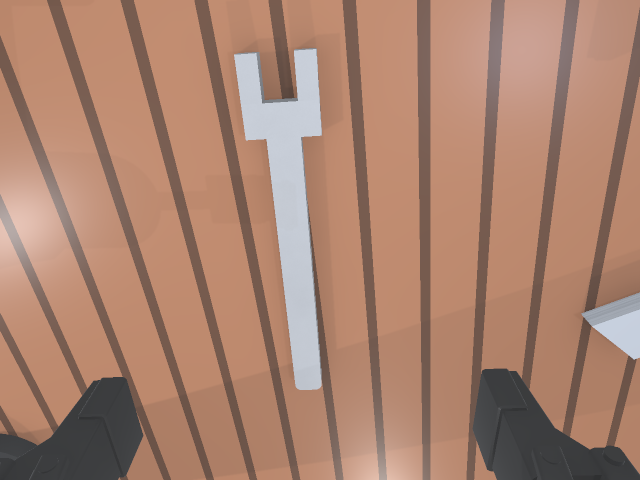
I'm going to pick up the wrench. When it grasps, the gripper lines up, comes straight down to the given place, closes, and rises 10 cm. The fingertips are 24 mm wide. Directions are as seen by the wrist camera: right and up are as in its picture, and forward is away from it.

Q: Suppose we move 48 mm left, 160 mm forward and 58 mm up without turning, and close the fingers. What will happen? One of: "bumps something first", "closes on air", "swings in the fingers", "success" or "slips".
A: success

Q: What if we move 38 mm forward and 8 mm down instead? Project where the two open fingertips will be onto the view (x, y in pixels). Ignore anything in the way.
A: (173, 392) and (443, 386)

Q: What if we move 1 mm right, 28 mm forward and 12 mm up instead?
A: (167, 350) and (452, 343)

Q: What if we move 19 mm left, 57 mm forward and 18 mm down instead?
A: (146, 400) and (390, 395)

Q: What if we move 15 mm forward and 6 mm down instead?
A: (151, 409) and (460, 403)

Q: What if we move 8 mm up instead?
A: (135, 382) and (476, 374)

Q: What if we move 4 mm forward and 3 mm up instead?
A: (141, 393) and (471, 386)

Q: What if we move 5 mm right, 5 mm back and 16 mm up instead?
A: (144, 363) and (498, 355)
